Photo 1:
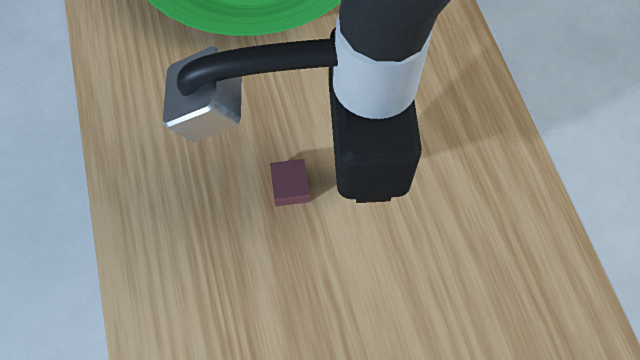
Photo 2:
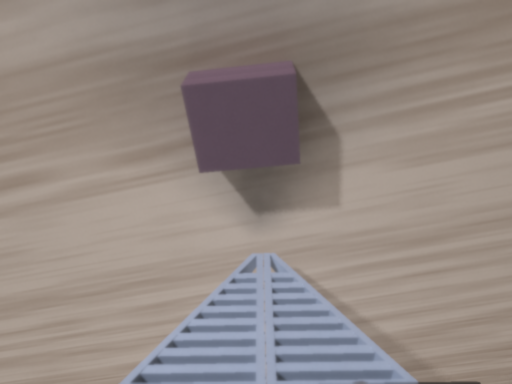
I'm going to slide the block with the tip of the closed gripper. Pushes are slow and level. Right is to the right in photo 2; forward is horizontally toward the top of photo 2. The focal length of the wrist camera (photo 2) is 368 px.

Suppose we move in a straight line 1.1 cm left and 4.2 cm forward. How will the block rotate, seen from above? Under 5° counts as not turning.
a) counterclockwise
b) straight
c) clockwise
c

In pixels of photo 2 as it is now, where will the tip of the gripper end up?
[223, 140]
